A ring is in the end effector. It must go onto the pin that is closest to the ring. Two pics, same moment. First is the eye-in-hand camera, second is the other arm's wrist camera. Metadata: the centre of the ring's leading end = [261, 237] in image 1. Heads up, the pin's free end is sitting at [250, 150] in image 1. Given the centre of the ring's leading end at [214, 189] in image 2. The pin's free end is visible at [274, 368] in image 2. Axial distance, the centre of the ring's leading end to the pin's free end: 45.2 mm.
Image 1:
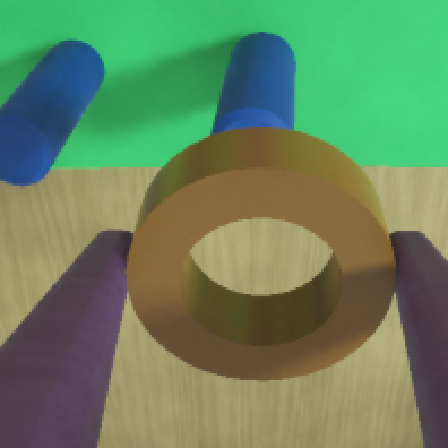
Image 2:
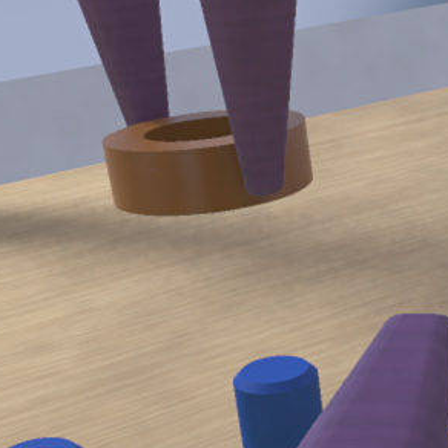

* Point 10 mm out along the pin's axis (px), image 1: [248, 170]
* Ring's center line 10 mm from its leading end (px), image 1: [261, 271]
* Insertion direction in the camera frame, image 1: [0.05, -0.60, 0.80]
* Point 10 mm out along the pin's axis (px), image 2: [269, 330]
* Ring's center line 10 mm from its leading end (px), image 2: [207, 146]
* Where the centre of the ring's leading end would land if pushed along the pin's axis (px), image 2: [242, 370]
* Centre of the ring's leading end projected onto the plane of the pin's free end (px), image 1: [271, 127]
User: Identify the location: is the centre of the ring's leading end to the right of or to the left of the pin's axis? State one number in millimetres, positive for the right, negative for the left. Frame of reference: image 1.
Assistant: 4
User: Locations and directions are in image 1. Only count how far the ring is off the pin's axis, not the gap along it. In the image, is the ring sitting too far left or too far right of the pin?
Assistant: Right
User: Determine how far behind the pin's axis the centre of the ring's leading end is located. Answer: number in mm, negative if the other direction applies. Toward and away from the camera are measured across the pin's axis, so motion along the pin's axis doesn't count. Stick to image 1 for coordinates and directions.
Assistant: -7
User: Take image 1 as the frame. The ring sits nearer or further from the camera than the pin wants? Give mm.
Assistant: Nearer, 7 mm.
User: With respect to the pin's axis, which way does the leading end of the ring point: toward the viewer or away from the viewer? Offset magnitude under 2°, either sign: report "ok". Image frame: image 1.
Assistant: ok
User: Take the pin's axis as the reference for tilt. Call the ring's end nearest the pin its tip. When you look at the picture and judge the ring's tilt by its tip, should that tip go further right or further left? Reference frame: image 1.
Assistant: The tip should go further right.
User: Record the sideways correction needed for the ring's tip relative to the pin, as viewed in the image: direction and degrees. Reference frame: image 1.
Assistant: Right, 3°
